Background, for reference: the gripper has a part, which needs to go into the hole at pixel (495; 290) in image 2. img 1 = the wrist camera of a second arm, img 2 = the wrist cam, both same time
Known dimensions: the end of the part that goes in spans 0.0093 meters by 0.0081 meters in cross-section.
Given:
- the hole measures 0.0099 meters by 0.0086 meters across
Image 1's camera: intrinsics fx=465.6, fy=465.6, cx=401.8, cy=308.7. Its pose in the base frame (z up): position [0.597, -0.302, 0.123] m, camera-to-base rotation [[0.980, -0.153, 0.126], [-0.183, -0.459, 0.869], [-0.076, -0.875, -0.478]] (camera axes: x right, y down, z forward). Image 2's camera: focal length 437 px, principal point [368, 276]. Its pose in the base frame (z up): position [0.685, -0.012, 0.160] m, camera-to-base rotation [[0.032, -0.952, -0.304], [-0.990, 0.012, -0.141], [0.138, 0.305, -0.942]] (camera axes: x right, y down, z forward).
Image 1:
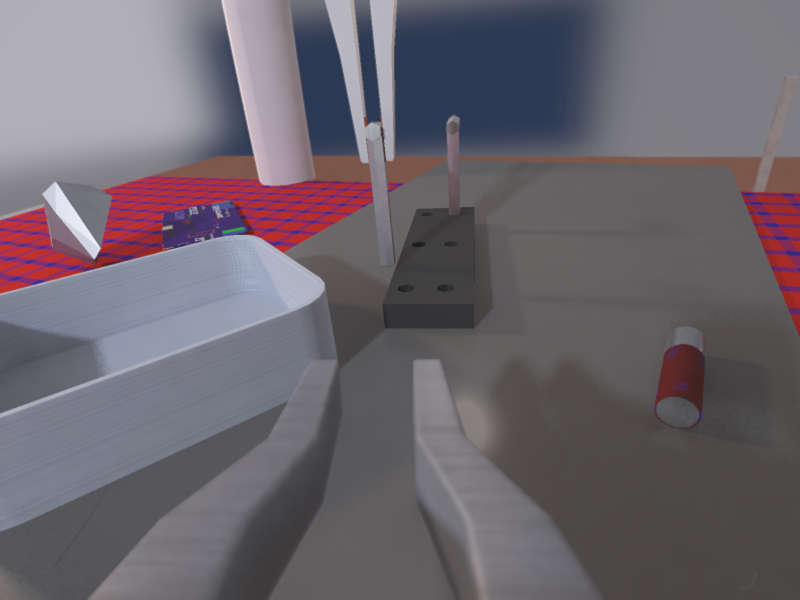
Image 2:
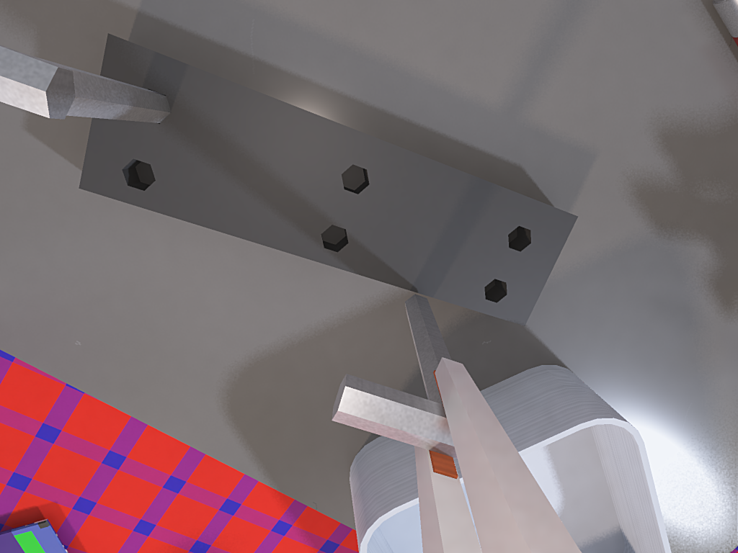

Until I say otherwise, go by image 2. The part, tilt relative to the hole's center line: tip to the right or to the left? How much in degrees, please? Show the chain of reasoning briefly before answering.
Tip at [416, 305]
30 mm back along its center line: [428, 341]
If it were straight, that would be at [440, 342]
The difference has a component of 12.5 px to the left
At about 3.25 px/mm, that's 12.5 / 3.25 = 3.8 mm
Its tail end leans asin(3.8 / 30) = 7° that way, so its tip points to the right
Final answer: right, 7°
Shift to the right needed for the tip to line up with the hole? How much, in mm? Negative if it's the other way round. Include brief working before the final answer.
Tip at [416, 305], hole at [495, 290]
Gap along the axis ≈ 1.6 mm
Pushed straight in, it lands at [415, 303]
Its miss has a component of 79.9 px to the left
Scale that way ≈ 2.6 px/mm
Offset = 79.9 / 2.6 = 30.7 mm
Final answer: 30.7
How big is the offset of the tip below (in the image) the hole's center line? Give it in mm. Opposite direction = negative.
3.5
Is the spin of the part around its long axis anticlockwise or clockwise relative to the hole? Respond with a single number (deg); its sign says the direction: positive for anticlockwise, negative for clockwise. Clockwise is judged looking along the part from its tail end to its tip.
0
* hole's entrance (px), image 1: [406, 288]
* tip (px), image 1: [388, 265]
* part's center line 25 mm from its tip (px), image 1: [383, 222]
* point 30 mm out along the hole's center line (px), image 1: [401, 234]
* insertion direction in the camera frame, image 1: [0.08, 0.88, 0.48]
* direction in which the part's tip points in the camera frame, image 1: [0.09, 0.93, 0.36]
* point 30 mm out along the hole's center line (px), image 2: [535, 323]
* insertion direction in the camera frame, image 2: [-0.14, -0.31, 0.94]
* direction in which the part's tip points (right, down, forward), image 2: [-0.01, -0.30, 0.96]
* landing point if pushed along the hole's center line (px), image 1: [388, 267]
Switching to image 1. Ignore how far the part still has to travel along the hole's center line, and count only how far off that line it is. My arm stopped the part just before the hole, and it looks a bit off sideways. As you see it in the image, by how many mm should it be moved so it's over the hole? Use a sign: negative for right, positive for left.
-8.6 mm
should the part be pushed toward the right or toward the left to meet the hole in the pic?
toward the right
